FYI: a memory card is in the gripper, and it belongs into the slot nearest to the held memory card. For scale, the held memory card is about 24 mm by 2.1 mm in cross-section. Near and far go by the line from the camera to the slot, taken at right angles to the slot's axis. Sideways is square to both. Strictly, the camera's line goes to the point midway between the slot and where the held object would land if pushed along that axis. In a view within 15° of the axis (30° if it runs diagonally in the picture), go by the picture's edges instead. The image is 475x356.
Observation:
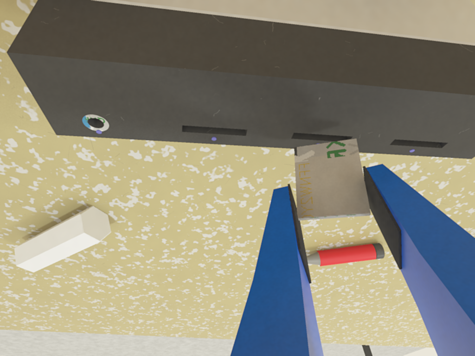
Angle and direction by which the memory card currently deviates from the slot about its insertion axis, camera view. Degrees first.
26° counterclockwise
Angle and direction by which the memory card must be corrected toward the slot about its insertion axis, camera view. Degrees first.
26° clockwise
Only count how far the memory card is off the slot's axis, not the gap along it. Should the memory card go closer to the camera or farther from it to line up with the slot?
Farther
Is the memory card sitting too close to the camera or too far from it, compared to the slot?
Too close
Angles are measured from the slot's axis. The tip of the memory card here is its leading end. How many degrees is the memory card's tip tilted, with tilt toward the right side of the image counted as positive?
5°
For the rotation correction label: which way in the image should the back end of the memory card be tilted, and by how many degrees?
Right, 5°
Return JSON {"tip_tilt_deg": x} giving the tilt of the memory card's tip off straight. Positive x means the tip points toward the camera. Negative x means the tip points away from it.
{"tip_tilt_deg": -3}
